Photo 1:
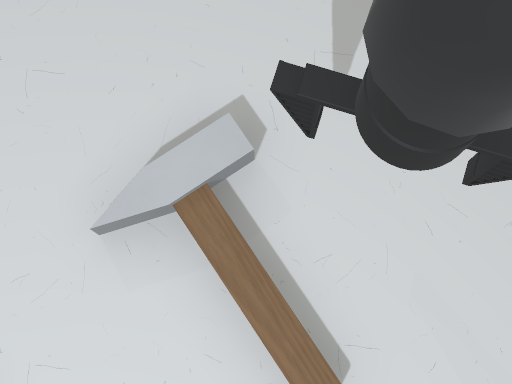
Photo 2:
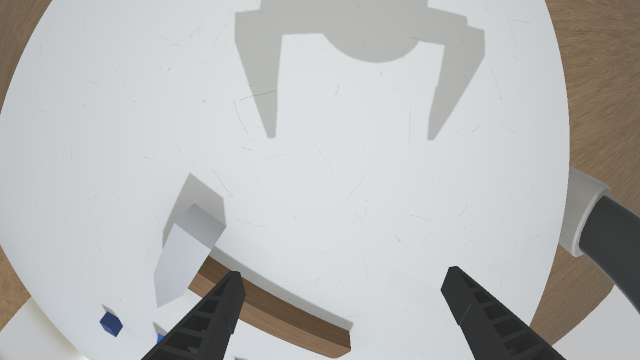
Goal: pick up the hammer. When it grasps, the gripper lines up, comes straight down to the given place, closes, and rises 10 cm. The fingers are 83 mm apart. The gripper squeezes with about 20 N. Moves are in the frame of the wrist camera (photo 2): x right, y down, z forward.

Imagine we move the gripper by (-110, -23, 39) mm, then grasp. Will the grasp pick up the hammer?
No

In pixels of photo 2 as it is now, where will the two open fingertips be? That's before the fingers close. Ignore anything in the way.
(118, 205) and (216, 212)

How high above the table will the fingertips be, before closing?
21 mm
